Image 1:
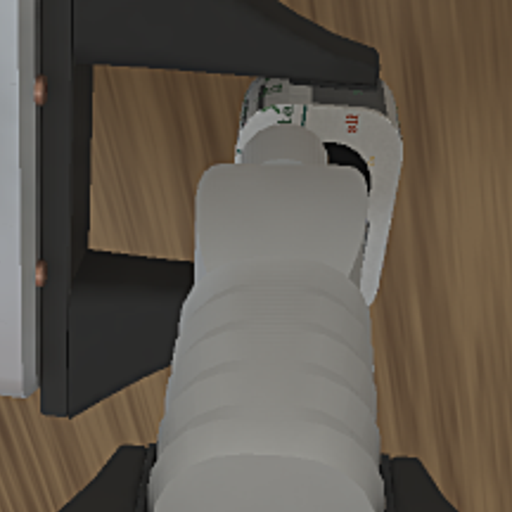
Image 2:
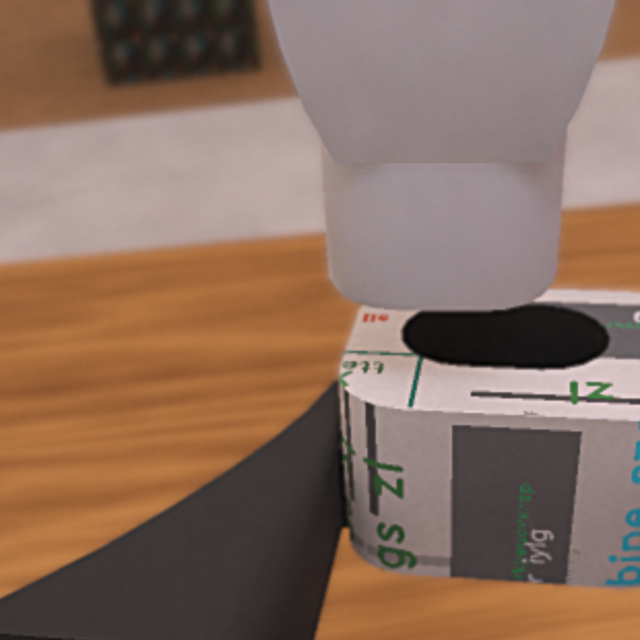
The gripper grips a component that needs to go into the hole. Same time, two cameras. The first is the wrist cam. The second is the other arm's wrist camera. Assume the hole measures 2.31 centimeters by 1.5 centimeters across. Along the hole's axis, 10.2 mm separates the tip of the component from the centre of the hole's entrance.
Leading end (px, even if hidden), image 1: x=281, y=190
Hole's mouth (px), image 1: x=323, y=208
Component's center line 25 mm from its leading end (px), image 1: x=278, y=252
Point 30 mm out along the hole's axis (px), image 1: x=324, y=282
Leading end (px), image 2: x=441, y=278
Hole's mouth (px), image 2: x=504, y=334
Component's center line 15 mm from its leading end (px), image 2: x=442, y=126
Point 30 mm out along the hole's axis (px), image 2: x=517, y=48
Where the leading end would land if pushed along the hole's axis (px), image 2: x=441, y=367
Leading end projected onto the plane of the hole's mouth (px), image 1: x=283, y=168

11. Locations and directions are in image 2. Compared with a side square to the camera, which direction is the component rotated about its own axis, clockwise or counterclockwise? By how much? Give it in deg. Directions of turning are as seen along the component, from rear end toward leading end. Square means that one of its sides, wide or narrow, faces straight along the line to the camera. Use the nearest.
1° clockwise

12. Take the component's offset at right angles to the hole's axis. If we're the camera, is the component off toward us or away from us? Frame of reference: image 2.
toward us

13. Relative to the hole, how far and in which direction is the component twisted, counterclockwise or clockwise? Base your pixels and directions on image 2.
It's twisted 4° counterclockwise.

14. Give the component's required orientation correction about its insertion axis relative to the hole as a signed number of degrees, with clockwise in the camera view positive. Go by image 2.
4°
